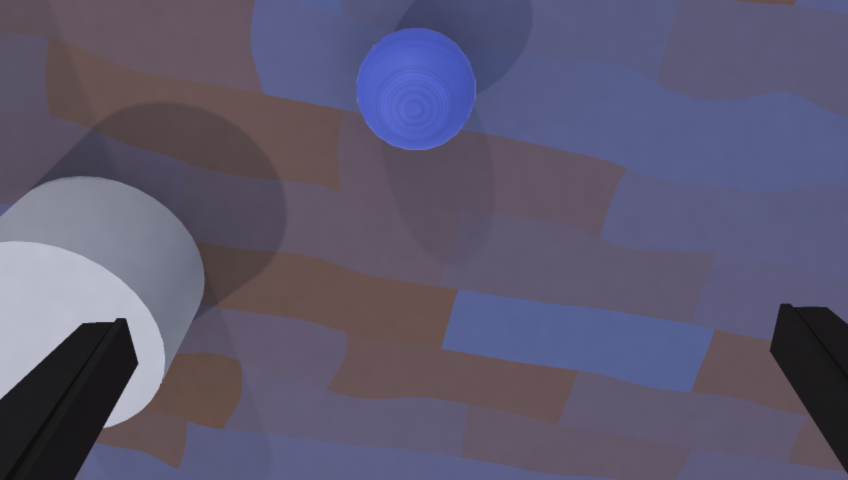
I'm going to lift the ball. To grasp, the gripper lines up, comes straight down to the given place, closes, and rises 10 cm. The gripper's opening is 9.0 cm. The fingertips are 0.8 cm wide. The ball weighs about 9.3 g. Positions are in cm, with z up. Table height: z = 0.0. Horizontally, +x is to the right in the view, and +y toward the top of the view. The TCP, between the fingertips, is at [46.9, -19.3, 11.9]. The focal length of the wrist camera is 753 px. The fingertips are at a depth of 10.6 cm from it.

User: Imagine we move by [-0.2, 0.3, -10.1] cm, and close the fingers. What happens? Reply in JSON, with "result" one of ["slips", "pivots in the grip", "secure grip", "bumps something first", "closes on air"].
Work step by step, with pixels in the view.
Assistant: Open fingertips: [263, 95] and [613, 84]
Their height above the table: 1.8 cm
Way in: clear.
The fingers overlap it by 1.3 cm from their tips.
Width at the pads: 2.9 cm
Once gripped, the pads press on it about 10° from head-on.
Weight: about 9.3 g
Center of mass: [416, 89], 0.1 cm horizontally from the middle of where it's gripped
The pads can hold that.
Answer: {"result": "secure grip"}

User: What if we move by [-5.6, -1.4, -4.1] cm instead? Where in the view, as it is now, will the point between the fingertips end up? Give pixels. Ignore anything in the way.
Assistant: [161, 264]
